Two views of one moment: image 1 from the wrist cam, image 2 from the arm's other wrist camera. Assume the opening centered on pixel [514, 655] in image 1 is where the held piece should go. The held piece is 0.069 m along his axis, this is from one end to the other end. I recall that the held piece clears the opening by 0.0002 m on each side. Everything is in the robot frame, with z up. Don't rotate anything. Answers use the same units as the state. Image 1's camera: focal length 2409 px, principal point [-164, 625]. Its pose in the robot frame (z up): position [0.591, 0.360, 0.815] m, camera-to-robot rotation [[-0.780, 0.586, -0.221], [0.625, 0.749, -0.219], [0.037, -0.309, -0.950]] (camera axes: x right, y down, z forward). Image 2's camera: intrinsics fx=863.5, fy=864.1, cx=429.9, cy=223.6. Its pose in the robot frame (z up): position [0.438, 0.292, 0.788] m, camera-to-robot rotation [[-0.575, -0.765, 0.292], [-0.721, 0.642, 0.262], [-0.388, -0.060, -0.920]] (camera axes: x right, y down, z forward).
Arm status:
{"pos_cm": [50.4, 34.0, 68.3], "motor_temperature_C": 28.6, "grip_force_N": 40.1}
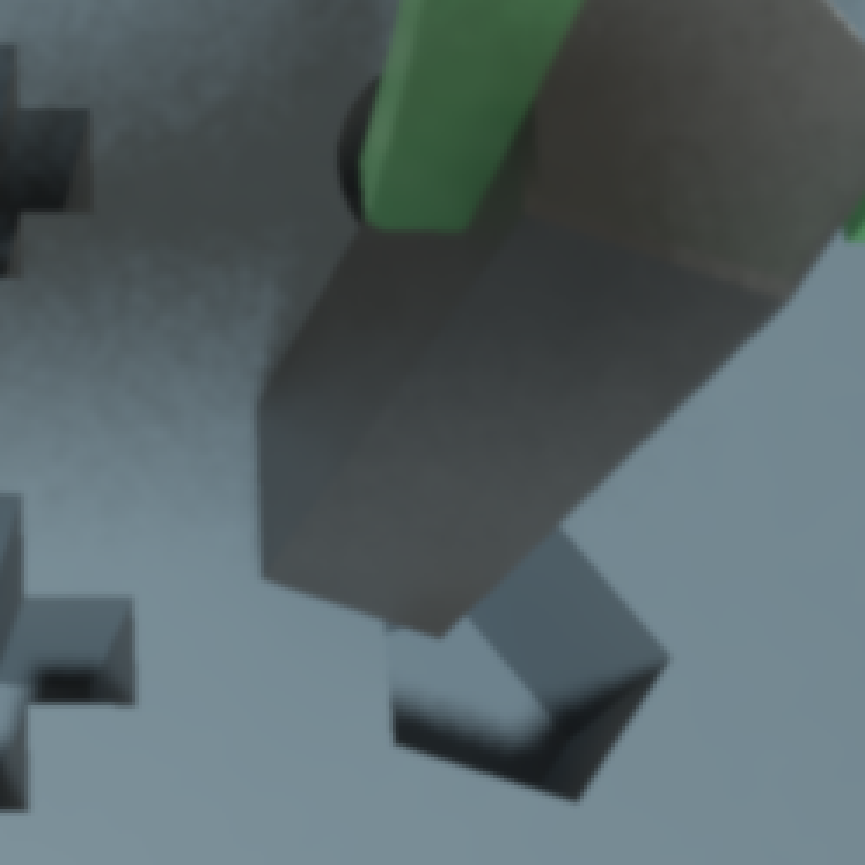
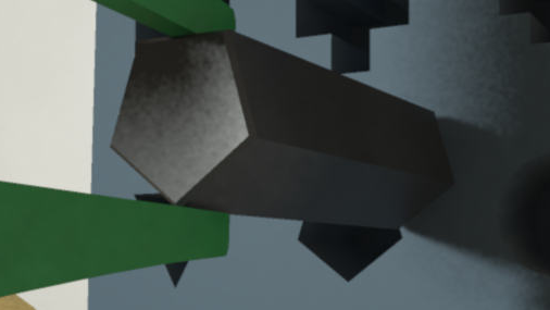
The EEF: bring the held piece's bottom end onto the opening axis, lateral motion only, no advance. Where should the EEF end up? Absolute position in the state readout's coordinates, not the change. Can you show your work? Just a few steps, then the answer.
Now at [50.4, 34.0, 68.3]
Move by [0.0, 1.7, 0.0]
x: 50.4 + 0.0 = 50.4
y: 34.0 + 1.7 = 35.7
z: 68.3 + 0.0 = 68.3
Answer: [50.4, 35.7, 68.3]
